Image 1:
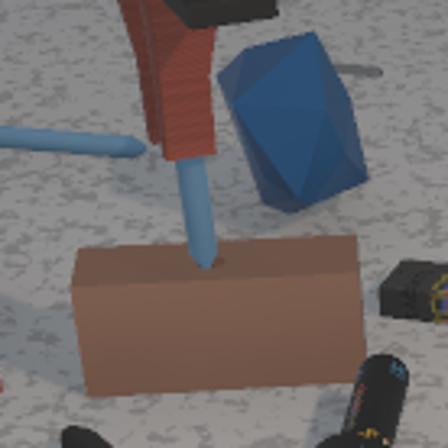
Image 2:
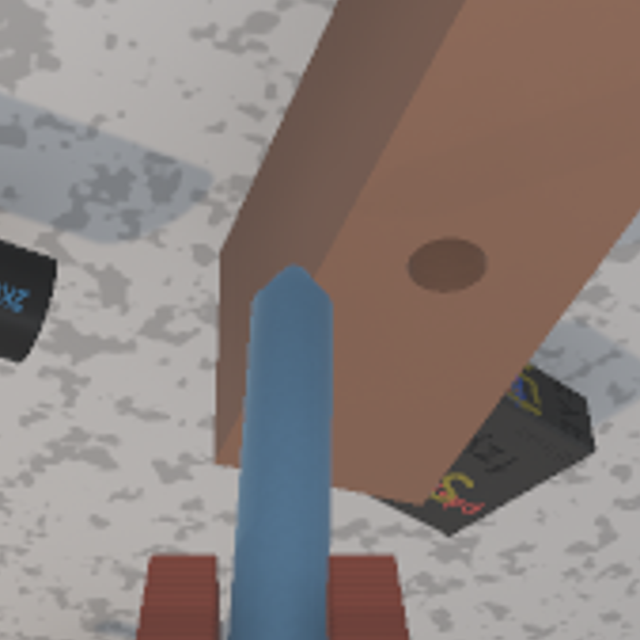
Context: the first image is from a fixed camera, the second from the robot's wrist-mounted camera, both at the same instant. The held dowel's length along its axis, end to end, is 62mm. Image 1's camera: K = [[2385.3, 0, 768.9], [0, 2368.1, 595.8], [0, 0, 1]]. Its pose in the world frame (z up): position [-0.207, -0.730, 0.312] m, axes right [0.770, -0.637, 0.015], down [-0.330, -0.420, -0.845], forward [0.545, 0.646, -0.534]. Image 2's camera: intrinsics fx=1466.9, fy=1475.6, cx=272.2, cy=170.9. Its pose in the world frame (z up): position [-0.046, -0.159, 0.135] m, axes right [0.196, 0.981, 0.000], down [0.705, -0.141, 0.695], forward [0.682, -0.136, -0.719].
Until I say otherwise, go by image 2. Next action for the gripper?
Swing the held dowel's rear end 2° to the right and 2° further from the camera, pivoting on its tip. Move the held dowel 15.1 mm to the right and 6.8 mm further from the camera. Then guide it straight in.

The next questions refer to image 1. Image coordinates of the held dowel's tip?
[206, 267]

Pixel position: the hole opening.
[210, 262]

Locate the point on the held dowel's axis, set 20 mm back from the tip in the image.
[195, 200]

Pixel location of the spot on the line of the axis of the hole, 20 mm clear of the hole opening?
[202, 195]

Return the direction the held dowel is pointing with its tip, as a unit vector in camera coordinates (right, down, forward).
[0.00, 0.81, 0.58]

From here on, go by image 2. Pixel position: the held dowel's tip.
[294, 273]

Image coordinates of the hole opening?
[447, 266]

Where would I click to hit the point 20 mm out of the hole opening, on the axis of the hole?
[466, 428]

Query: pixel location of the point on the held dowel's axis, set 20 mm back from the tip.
[286, 441]

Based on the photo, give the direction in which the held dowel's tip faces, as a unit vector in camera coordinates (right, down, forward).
[0.04, -0.67, 0.74]

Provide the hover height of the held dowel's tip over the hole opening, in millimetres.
5.8 mm

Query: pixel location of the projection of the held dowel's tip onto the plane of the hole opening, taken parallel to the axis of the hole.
[293, 229]

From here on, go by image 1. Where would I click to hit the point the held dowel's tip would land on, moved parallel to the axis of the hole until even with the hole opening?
[208, 286]

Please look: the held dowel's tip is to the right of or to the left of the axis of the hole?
Left
